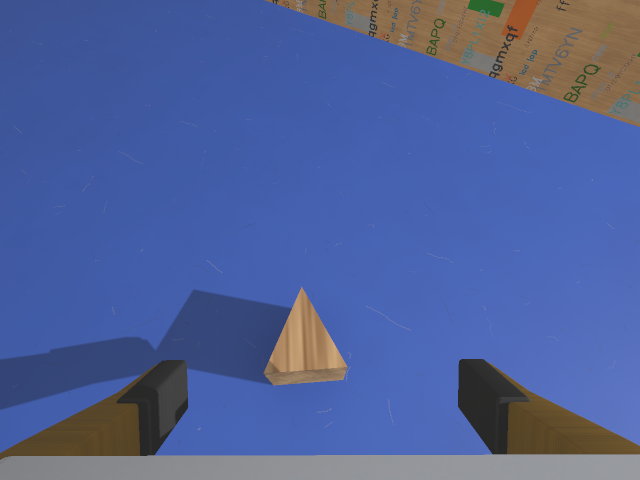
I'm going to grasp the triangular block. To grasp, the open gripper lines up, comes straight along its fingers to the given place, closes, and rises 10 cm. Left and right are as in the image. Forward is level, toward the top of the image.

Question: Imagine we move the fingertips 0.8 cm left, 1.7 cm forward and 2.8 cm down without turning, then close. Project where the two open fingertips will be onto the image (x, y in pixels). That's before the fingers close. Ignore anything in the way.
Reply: [200, 351] and [408, 350]

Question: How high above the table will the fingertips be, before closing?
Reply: 5.1 cm

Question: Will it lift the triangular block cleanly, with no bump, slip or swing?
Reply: No
